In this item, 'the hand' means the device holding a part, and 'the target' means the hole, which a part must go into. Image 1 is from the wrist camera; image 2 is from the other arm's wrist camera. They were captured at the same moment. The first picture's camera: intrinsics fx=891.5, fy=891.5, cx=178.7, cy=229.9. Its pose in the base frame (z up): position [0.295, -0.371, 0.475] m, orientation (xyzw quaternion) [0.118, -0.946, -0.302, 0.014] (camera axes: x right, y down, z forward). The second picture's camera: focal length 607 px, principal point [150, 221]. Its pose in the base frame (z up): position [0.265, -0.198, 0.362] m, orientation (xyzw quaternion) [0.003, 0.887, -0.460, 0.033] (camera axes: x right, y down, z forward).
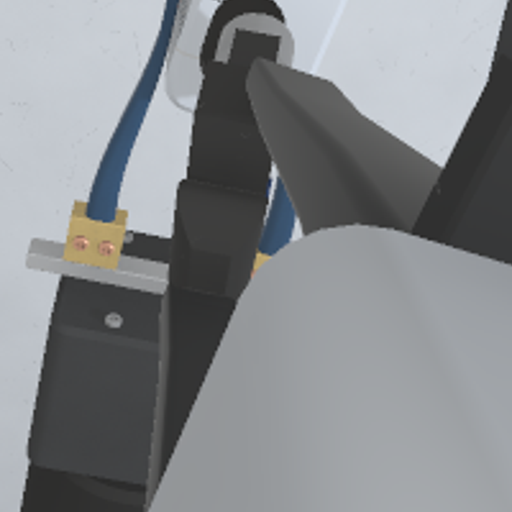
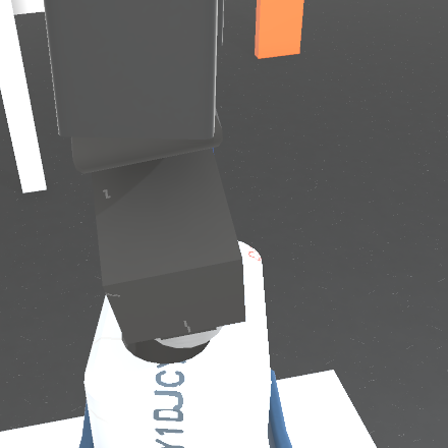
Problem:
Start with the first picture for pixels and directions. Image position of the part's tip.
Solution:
[255, 54]
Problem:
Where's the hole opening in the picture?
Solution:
[242, 44]
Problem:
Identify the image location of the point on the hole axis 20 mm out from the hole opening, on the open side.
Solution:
[245, 76]
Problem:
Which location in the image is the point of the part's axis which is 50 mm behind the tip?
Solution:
[220, 216]
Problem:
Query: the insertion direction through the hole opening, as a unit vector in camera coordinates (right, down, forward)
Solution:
[0.02, -0.53, 0.84]
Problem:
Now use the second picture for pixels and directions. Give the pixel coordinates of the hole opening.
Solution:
[168, 317]
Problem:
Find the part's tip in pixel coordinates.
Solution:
[181, 292]
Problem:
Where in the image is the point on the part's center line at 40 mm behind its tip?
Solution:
[152, 157]
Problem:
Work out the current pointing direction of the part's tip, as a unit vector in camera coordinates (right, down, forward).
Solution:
[0.15, 0.59, 0.79]
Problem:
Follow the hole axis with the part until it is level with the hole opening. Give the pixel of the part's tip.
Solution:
[182, 316]
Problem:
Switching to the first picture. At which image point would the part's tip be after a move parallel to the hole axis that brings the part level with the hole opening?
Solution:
[254, 45]
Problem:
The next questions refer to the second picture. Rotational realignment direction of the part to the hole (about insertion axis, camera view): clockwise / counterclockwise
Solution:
clockwise
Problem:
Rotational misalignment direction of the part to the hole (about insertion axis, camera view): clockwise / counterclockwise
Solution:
counterclockwise
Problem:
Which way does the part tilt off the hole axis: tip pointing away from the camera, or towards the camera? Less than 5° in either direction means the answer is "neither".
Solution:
Away
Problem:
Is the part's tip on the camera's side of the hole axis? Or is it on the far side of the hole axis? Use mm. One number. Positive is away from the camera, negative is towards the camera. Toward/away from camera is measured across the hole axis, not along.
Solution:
0.4
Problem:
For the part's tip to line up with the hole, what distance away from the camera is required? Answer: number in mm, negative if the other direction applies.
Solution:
-0.4
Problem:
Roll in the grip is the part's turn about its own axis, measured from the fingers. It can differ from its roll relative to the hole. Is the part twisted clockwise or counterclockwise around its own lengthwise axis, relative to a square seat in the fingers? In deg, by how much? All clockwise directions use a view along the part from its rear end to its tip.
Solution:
Counterclockwise, 11°
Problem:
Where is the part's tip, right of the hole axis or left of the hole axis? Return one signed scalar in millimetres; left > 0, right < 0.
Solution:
-2.9
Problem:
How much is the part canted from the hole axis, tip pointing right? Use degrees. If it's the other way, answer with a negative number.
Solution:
6
